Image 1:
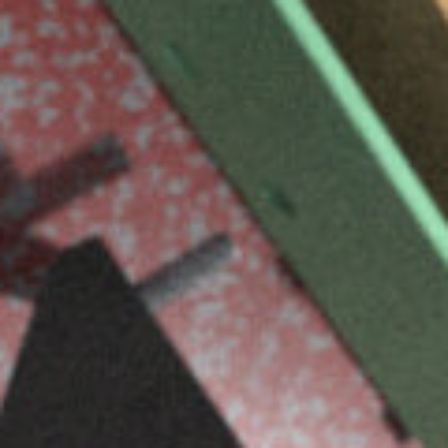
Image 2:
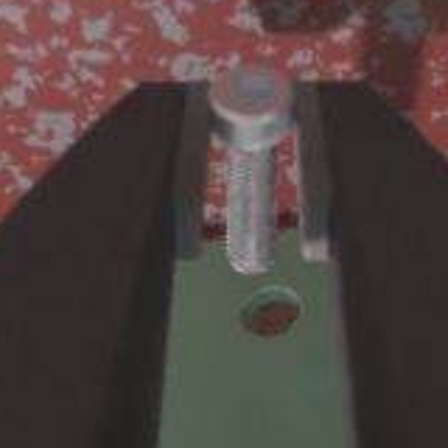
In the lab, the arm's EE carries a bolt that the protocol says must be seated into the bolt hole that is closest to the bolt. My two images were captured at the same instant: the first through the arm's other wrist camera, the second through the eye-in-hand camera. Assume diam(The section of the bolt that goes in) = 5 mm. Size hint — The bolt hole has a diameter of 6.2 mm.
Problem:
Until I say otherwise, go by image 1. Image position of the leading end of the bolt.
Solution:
[228, 245]

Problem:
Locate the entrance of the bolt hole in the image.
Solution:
[278, 199]

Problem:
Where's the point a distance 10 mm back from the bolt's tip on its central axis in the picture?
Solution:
[166, 284]

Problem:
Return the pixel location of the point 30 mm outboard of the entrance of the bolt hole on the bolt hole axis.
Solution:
[114, 351]

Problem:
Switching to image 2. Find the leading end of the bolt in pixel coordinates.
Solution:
[251, 255]

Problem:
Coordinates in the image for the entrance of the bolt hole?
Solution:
[270, 311]

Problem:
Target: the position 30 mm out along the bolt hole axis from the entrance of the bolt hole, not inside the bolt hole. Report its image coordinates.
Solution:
[204, 109]

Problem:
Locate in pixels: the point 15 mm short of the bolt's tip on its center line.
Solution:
[251, 152]

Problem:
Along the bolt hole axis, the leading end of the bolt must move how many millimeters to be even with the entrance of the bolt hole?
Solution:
9.3 mm

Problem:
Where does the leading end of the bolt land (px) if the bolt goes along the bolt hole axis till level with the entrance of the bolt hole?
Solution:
[270, 311]

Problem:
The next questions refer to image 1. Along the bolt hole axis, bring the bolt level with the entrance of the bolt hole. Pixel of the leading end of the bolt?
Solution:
[278, 199]

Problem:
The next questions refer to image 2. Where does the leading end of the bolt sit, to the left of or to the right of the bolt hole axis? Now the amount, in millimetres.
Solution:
0.0 mm

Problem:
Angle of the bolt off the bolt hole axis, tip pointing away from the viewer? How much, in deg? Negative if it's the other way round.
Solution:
4
